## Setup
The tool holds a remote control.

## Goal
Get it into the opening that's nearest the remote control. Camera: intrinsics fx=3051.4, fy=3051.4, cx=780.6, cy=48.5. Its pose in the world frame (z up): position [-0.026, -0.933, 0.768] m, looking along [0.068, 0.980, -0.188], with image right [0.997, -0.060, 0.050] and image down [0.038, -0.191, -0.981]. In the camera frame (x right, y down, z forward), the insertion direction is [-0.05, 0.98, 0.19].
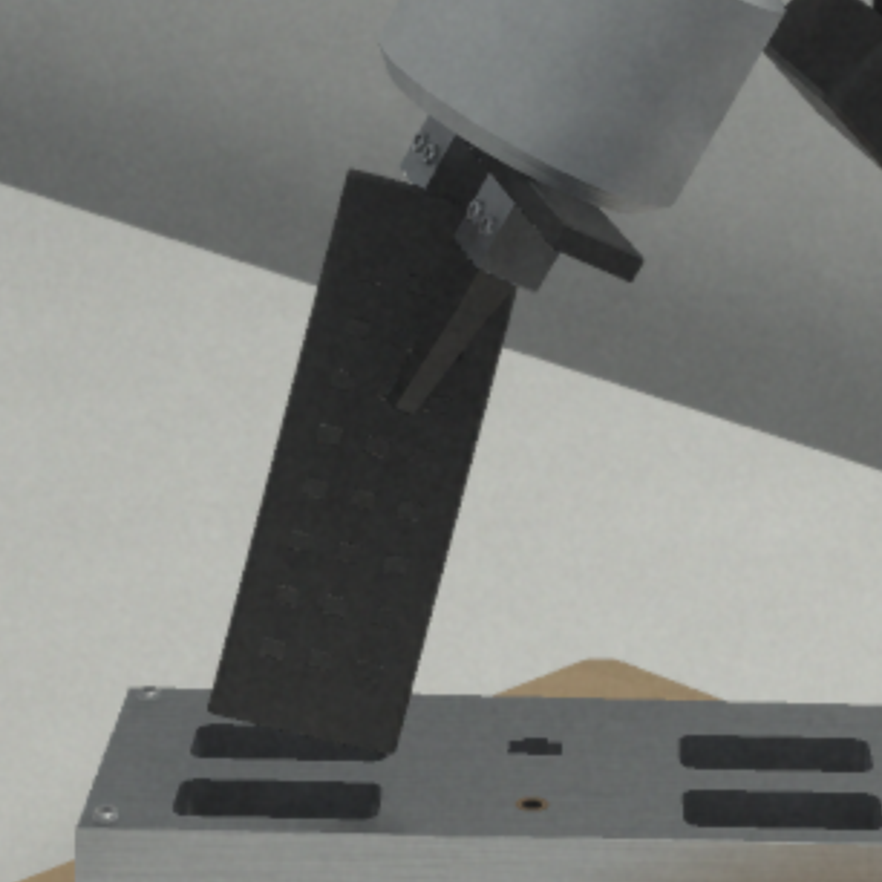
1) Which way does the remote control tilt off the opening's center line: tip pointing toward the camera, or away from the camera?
Toward
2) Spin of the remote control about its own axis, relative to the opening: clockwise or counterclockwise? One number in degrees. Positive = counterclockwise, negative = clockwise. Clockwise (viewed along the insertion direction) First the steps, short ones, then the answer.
Across its tip, its midline runs from (208, 702) to (396, 745)
Matched to the opening, that would run from (208, 702) to (395, 746)
So it's rolled about 2° counterclockwise
Answer: 2
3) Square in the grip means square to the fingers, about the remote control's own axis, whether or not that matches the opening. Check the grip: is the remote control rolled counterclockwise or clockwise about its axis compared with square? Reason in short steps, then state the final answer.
Across its tip, its midline runs from (208, 702) to (396, 745)
Square in the fingers, that would run from (212, 713) to (390, 734)
So it's rolled about 21° clockwise
Answer: Clockwise
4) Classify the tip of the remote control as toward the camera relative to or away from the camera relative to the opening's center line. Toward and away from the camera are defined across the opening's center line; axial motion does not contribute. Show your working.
Tip at (302, 724), opening at (278, 798)
Gap along the axis ≈ 16.1 mm
Pushed straight in, it lands at (301, 793)
Its miss has a component of 5.6 px away from the camera
Scale that way ≈ 1.96 px/mm
Offset = 5.6 / 1.96 = 2.9 mm
Answer: Away
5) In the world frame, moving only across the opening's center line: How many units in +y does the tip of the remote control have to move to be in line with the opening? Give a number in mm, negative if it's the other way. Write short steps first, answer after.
Move right ≈ -4.9 mm, along [1.00, 0.09, 0.00]
Move away from the camera ≈ -2.8 mm, along [-0.09, 1.00, 0.00]
y: -4.9 × 0.09 + -2.8 × 1.0 = -3.2 mm
Answer: -3.2
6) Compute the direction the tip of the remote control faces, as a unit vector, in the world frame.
[-0.22, -0.14, -0.97]
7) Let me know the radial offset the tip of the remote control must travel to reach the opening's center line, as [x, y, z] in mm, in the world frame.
[-4.6, -3.3, 0.0]
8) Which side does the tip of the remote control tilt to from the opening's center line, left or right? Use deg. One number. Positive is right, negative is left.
-13
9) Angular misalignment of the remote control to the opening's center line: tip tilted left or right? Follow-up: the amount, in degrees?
Left, 13°
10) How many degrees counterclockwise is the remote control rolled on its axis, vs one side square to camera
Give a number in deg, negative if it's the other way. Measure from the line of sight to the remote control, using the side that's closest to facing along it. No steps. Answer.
2
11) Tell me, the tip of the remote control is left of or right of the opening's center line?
Right
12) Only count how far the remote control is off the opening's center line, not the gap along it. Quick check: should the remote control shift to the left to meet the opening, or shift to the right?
It should shift to the left.
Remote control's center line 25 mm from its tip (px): (331, 614)
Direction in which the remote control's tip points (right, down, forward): [-0.26, 0.97, 0.03]
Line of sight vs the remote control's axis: 74°
